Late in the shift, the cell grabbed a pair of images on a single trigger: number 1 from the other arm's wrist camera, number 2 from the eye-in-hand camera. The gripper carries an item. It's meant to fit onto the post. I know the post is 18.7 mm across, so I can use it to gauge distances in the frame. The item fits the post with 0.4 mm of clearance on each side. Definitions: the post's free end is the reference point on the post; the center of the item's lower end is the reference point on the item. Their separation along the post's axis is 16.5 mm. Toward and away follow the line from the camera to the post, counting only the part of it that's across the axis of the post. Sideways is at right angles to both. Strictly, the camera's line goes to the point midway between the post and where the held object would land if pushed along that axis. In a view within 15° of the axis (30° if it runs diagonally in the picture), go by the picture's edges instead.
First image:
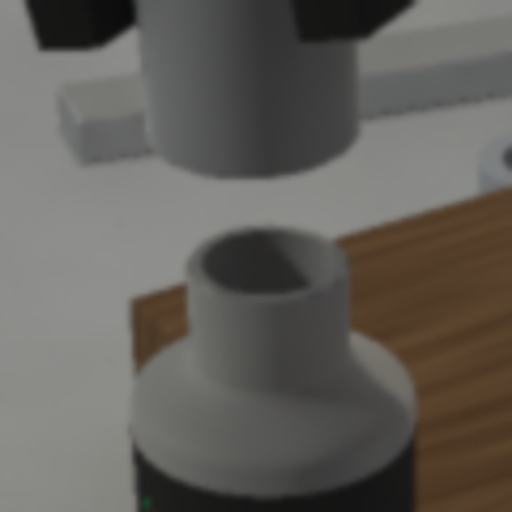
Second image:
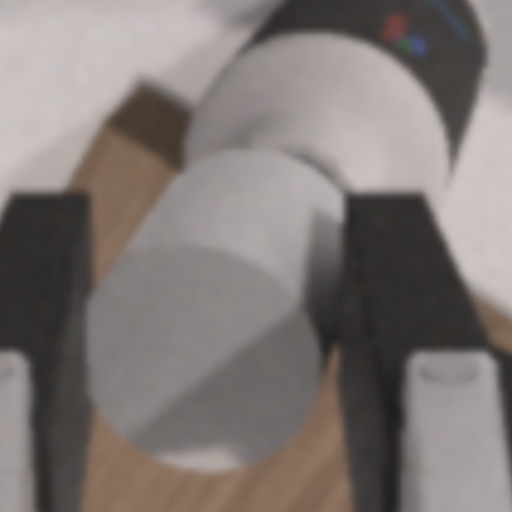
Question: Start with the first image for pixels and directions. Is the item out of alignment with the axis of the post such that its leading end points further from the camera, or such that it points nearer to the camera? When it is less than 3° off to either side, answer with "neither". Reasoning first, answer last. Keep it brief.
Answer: Leading end at (253, 132)
10 mm back along its center line: (248, 44)
If it were straight, that would be at (250, 44)
The difference has a component of 0.4 px further from the camera
At about 3.99 px/mm, that's 0.4 / 3.99 = 0.1 mm
Its back end leans asin(0.1 / 10) = 1° that way, so its leading end points nearer to the camera
=> neither
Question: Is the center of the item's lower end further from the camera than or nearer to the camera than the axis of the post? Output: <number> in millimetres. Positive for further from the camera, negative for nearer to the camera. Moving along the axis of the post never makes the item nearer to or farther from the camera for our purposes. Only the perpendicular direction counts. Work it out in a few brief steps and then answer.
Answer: The first image: leading end at (253, 132), post at (267, 262)
The second image: leading end at (256, 250), post at (286, 214)
Let g be the gap along the axis, d the offset away from the first image's camera, and s the offset to the right in the first image
s ≈ -1.0 mm
In the first image it looks 13.8 mm out along the axis: 0.88 g + 0.47 d = 13.8
In the second image it looks -0.8 mm across the axis (right is positive): 0.85 d - 0.52 s = -0.8
Solving: g = 16.5 mm, d = -1.6 mm
=> -1.6
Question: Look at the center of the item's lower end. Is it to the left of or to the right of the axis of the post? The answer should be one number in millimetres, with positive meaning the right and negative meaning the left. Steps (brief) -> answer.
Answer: Leading end at (253, 132), post at (267, 262)
Gap along the axis ≈ 16.5 mm
Pushed straight on, it lands at (259, 269)
Its miss has a component of 8.8 px to the left
Scale that way ≈ 8.79 px/mm
Offset = 8.8 / 8.79 = 1.0 mm
=> -1.0
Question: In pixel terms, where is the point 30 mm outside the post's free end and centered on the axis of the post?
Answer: (258, 6)
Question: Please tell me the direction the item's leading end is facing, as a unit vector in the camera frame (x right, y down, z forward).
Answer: [0.02, 0.74, 0.67]
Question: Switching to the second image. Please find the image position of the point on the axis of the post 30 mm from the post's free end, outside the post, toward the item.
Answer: (228, 315)
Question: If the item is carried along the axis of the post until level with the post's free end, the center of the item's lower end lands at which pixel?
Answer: (286, 199)
